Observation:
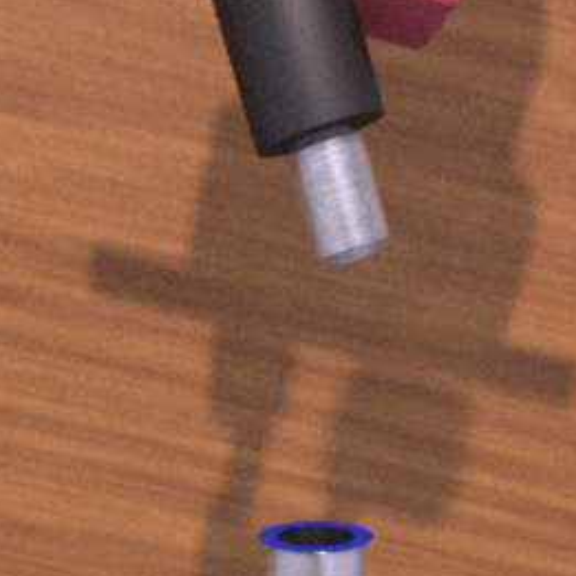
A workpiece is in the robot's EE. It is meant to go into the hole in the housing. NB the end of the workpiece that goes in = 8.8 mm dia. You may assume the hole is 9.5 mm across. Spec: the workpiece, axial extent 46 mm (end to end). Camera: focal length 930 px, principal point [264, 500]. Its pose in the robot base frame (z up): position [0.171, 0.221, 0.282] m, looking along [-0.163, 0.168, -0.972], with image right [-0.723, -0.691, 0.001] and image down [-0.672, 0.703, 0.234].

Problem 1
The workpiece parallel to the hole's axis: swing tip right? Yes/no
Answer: no

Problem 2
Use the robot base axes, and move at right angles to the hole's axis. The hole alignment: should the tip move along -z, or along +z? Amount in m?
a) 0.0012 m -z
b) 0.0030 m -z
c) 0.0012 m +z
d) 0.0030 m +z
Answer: d

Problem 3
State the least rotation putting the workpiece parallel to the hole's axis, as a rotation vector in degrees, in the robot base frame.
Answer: [-1, -1, -16]

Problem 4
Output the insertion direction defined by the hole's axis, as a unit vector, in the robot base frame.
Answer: [-0.70, 0.71, 0.00]

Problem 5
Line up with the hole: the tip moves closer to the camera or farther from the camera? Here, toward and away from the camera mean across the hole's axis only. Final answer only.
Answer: closer

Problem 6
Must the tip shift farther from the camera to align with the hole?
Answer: no

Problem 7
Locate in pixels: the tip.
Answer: [355, 259]

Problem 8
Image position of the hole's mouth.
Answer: [315, 535]

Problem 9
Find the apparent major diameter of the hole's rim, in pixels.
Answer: 79 px

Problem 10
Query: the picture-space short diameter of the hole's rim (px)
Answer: 21 px

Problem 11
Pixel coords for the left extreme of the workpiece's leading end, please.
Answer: [329, 268]

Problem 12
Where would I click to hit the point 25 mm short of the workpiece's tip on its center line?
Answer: [292, 32]

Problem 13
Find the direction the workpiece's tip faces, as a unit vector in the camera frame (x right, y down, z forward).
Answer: [0.29, 0.93, 0.20]

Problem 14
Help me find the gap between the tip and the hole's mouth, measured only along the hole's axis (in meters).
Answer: 0.0317 m

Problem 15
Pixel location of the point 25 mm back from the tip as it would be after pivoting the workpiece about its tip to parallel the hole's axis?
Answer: [357, 20]

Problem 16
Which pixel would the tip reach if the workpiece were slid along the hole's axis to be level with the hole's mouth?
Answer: [353, 528]
